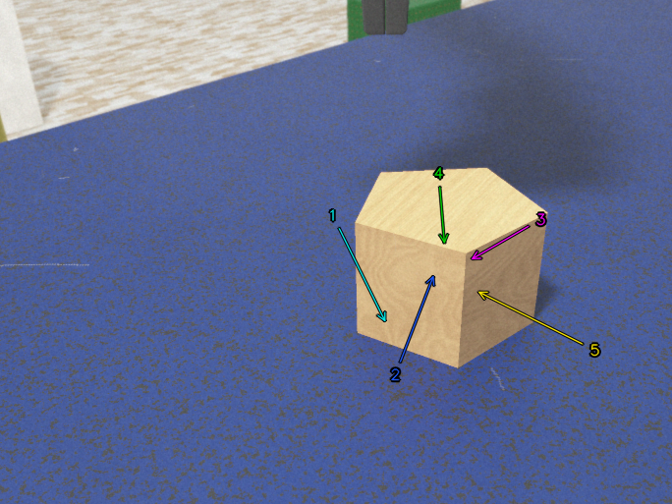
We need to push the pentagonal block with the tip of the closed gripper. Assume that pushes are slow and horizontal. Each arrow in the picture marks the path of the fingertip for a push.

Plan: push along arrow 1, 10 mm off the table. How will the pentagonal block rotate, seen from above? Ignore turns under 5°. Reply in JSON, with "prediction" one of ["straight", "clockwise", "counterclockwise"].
{"prediction": "counterclockwise"}
